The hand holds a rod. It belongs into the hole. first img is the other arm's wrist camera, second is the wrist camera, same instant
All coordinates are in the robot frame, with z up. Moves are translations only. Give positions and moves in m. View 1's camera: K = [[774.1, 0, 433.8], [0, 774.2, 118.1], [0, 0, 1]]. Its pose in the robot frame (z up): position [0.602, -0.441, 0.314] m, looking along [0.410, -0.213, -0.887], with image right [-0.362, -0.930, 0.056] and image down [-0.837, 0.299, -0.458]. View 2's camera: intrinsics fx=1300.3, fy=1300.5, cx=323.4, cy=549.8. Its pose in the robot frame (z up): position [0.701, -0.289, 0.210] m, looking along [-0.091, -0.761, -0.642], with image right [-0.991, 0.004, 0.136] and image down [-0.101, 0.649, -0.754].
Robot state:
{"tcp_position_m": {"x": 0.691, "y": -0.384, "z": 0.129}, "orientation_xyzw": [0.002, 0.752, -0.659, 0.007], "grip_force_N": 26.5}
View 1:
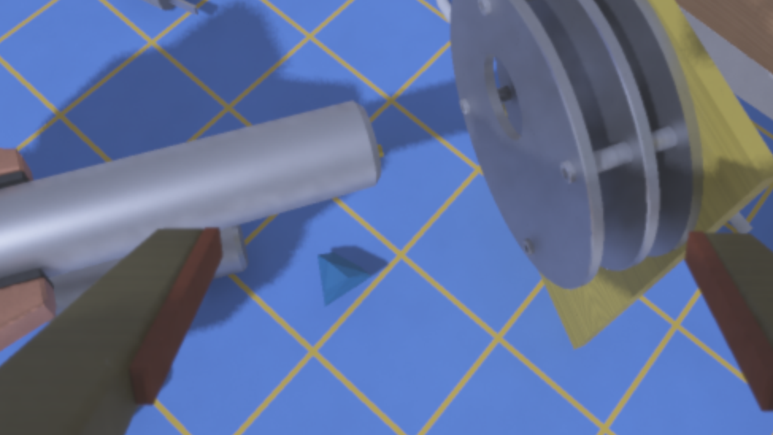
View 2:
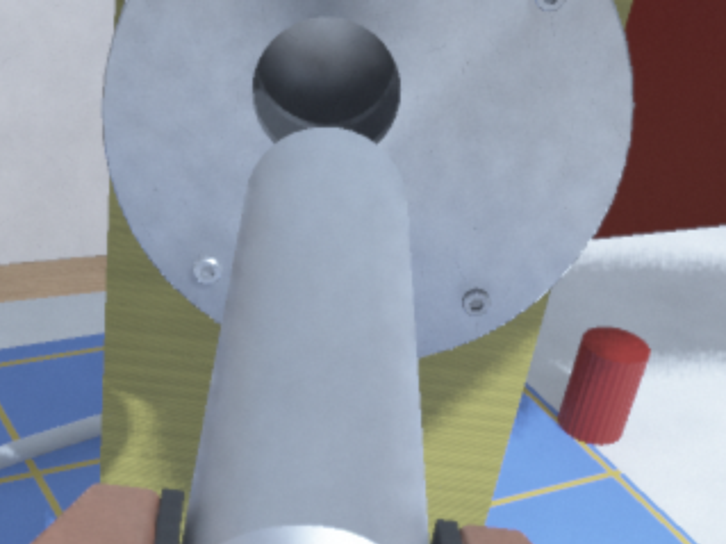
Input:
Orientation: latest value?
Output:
[0.002, 0.752, -0.659, 0.007]
